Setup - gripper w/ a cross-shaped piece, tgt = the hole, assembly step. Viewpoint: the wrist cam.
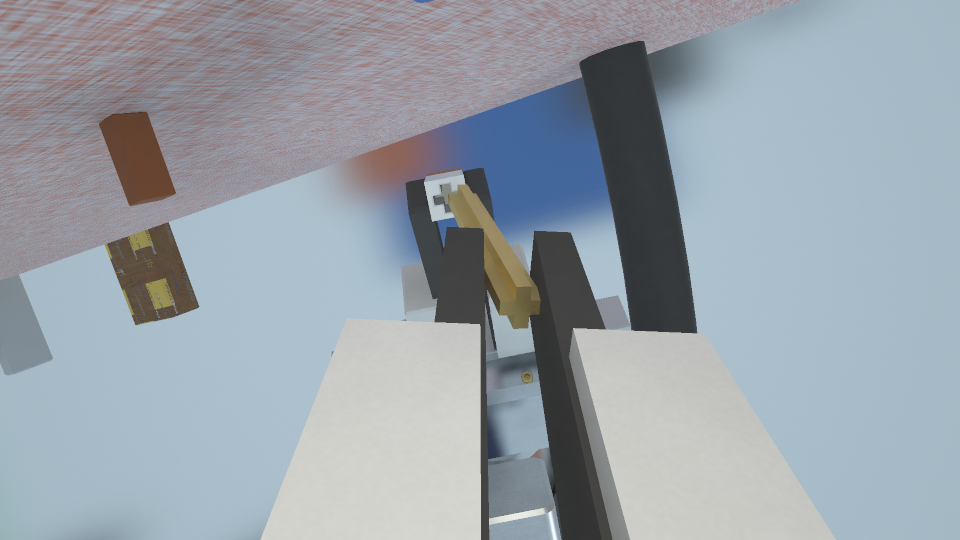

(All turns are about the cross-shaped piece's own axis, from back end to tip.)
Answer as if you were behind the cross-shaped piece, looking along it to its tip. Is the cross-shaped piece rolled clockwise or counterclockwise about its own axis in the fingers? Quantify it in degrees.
0 degrees
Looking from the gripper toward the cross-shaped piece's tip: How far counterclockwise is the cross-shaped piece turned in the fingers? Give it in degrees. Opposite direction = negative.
0
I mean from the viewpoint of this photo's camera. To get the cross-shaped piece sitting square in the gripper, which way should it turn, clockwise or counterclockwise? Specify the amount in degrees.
0 degrees
